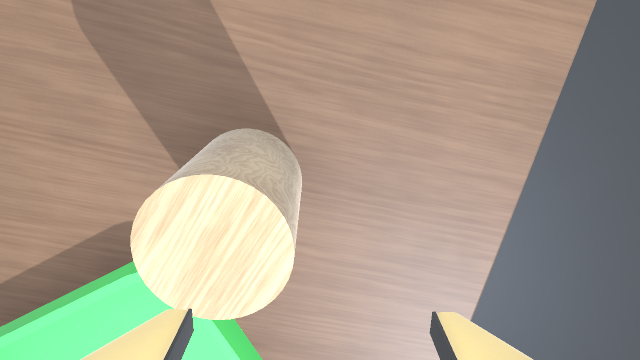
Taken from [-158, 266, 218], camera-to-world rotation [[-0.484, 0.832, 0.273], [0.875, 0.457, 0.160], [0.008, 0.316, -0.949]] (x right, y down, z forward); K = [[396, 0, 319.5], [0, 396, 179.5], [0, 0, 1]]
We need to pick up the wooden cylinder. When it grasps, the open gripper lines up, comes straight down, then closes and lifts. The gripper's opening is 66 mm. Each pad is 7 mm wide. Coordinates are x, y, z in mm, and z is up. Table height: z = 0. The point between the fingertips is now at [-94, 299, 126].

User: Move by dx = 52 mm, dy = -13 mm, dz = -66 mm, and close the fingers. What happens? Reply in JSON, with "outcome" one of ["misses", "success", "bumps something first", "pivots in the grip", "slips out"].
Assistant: {"outcome": "slips out"}

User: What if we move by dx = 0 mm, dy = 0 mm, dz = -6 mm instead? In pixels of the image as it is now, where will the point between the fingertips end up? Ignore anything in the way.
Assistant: [312, 308]

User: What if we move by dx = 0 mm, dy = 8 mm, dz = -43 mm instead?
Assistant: [332, 257]

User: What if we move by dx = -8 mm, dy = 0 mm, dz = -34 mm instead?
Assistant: [323, 242]

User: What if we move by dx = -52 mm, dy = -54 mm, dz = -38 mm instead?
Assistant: [242, 50]

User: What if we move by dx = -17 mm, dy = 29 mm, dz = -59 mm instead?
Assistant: [393, 227]
